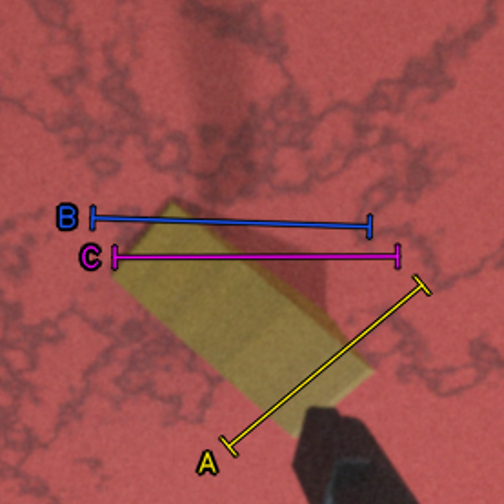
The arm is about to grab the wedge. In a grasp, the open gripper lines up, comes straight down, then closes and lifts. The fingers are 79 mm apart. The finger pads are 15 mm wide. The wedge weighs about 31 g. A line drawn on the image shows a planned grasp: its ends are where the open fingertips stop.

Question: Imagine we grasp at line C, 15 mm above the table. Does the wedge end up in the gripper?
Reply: No
